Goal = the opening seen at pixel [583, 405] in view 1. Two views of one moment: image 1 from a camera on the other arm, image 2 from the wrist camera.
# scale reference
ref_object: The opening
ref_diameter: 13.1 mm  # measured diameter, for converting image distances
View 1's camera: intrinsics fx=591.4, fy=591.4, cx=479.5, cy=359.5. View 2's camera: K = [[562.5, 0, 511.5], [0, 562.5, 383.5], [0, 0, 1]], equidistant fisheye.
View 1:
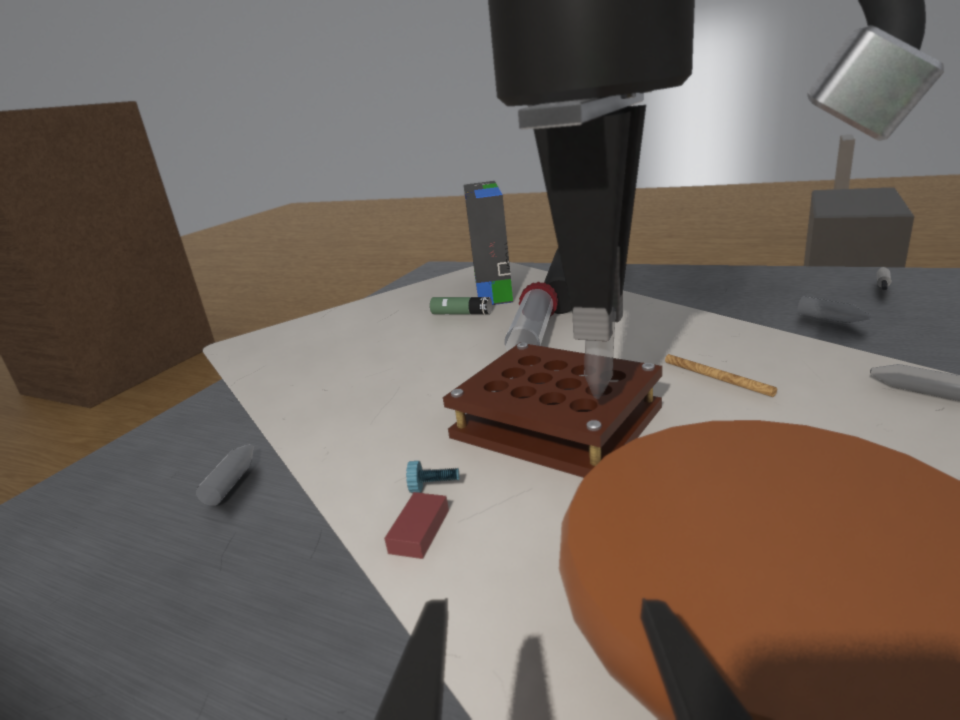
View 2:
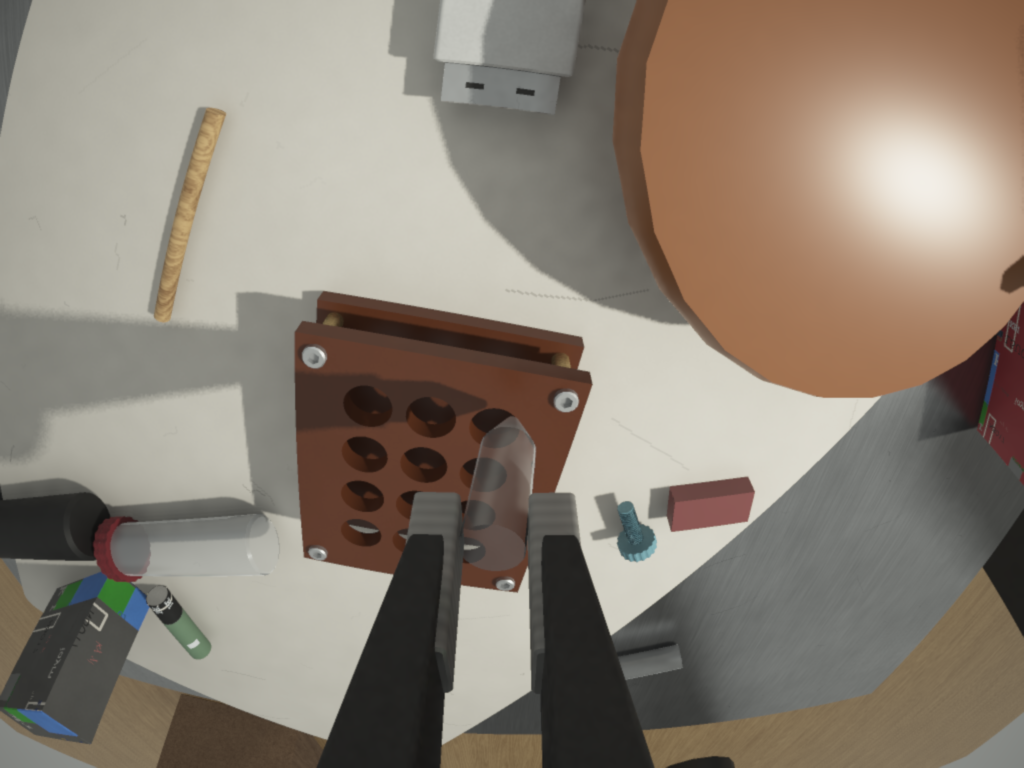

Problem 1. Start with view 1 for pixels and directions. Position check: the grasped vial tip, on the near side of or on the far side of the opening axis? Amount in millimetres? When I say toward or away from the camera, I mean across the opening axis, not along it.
Near side, 6.6 mm
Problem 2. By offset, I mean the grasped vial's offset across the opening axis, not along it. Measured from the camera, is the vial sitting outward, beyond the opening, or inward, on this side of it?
Inward
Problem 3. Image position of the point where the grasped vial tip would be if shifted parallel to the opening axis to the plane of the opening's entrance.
[597, 411]
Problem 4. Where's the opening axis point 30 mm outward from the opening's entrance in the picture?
[580, 347]
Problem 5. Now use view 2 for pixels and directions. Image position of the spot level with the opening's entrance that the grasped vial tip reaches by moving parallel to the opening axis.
[512, 403]
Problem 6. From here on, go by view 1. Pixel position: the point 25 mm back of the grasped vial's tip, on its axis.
[599, 345]
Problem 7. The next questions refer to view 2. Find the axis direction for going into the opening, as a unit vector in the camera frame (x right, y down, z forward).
[0.00, -0.55, 0.84]
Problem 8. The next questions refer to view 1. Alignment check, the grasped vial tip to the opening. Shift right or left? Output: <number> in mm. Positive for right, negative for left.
-6.4
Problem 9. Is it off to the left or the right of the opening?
right
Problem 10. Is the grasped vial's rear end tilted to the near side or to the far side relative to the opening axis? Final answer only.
Far side
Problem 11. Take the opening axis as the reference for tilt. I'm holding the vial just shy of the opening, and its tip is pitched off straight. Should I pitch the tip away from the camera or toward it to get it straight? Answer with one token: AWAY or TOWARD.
AWAY
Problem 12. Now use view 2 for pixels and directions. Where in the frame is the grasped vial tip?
[512, 421]
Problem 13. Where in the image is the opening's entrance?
[494, 428]
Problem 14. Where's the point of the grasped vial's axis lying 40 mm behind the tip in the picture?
[492, 542]
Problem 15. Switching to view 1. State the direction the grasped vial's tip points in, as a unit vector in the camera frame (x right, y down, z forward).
[0.03, 0.93, 0.36]
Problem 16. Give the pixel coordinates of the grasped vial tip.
[597, 397]
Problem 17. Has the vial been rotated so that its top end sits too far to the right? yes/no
yes
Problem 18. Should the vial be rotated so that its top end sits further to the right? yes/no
no
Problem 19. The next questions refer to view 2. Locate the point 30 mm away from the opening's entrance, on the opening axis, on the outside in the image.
[491, 512]
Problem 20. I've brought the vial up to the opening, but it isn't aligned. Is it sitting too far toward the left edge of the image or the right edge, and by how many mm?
The right edge, 4.5 mm
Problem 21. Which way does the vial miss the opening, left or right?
right
